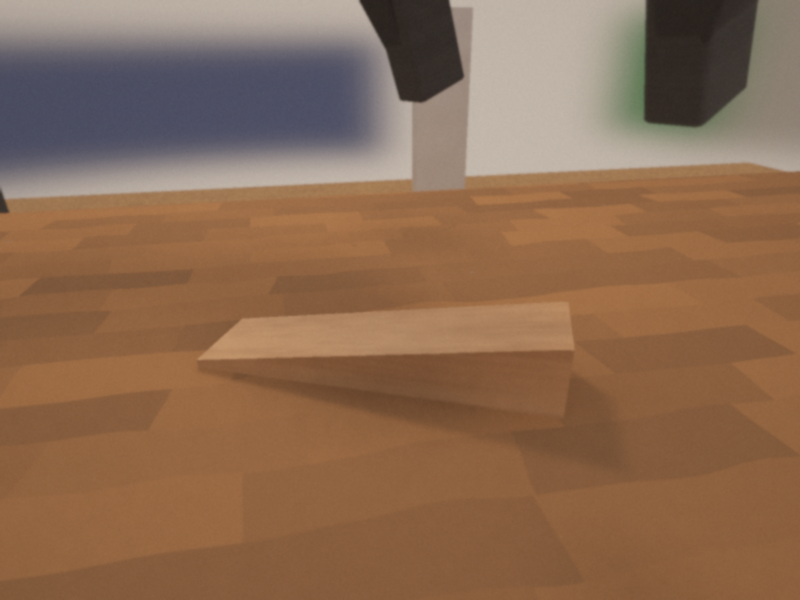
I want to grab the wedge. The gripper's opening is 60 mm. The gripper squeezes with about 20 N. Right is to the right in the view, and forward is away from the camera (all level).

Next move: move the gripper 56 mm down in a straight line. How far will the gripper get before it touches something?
All the way
